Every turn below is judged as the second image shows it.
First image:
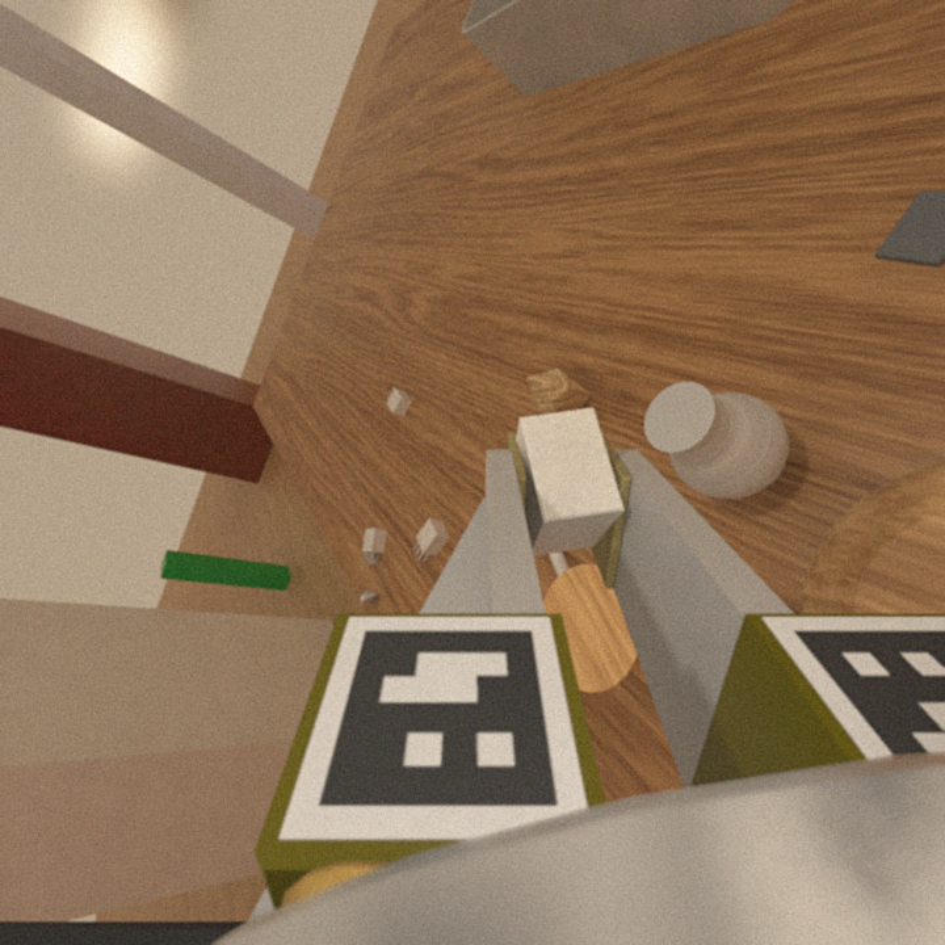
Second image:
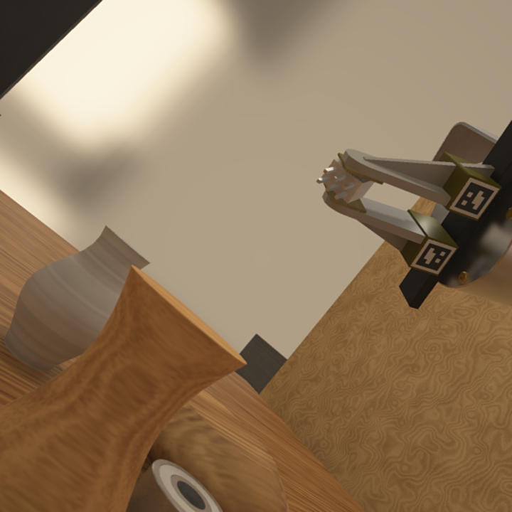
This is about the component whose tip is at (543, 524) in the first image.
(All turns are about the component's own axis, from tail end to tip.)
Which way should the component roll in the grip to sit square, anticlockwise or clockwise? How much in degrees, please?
9.0° anticlockwise
